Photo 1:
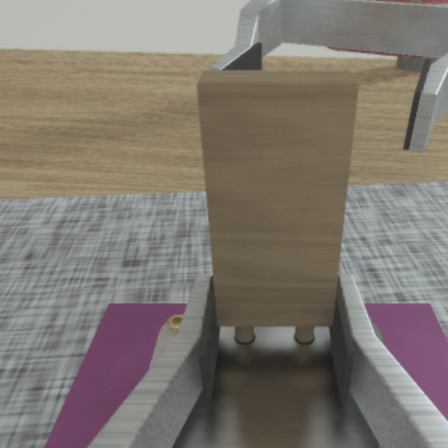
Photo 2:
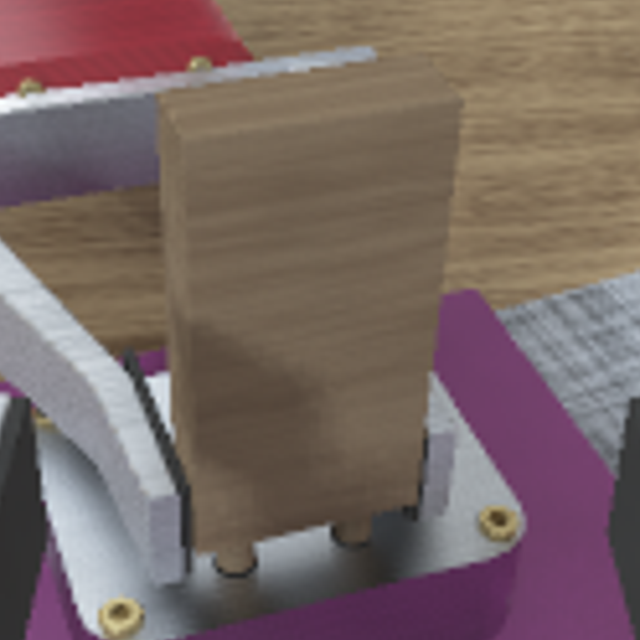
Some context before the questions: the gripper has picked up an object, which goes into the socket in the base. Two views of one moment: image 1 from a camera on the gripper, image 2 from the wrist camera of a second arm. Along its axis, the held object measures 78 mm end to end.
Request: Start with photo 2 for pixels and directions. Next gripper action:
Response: It's lined up and straight, so push it straight in.
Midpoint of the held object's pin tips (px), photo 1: (274, 337)
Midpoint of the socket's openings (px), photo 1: (274, 337)
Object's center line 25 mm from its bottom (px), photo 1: (275, 273)
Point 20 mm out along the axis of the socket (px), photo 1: (275, 287)
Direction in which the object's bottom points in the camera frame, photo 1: [0.00, 0.81, 0.59]
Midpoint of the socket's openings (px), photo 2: (294, 547)
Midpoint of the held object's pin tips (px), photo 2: (294, 546)
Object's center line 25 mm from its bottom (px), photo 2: (298, 426)
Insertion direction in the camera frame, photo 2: [-0.03, 0.75, 0.66]
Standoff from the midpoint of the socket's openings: 0.1 mm
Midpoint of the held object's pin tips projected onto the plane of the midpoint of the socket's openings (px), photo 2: (294, 547)
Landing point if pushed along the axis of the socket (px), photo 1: (274, 337)
